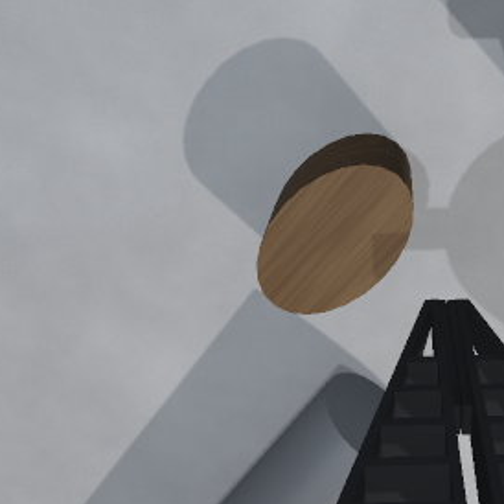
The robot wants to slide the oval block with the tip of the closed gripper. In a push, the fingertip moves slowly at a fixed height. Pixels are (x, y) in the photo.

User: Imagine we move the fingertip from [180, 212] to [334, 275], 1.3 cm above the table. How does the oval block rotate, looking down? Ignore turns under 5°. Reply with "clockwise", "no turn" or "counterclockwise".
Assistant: counterclockwise
